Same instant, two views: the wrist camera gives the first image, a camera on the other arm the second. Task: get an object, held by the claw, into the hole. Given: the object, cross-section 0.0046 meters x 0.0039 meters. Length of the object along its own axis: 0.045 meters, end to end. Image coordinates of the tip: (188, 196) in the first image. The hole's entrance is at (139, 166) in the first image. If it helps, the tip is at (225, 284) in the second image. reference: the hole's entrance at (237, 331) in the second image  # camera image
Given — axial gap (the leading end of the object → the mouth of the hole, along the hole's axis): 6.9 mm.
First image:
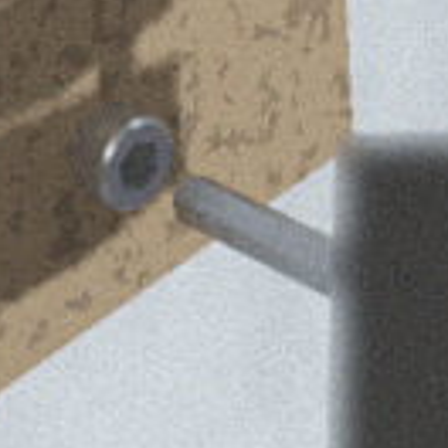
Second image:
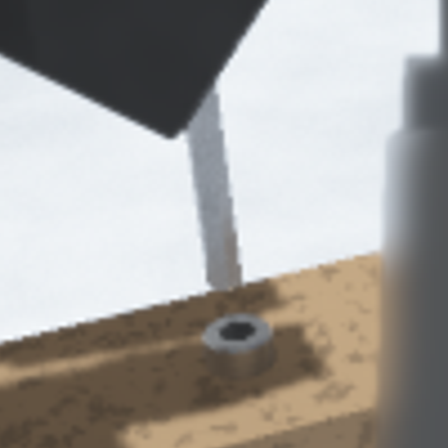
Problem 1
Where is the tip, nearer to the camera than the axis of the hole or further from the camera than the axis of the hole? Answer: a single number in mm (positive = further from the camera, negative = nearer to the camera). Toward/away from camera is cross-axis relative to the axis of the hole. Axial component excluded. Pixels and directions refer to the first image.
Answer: -0.6
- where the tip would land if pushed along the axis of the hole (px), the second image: (231, 332)
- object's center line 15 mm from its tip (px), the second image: (209, 174)
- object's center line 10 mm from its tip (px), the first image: (275, 239)
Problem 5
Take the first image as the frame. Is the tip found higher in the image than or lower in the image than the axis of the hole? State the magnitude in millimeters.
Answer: 0.5 mm lower
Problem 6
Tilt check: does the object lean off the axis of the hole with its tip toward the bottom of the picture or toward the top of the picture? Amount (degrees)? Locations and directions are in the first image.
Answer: 1° up
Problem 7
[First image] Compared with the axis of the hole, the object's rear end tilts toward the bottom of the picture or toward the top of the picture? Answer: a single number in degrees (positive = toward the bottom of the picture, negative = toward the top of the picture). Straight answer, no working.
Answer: 1
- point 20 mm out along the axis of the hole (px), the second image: (220, 186)
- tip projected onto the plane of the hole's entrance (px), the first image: (133, 169)
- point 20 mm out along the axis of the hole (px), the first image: (313, 248)
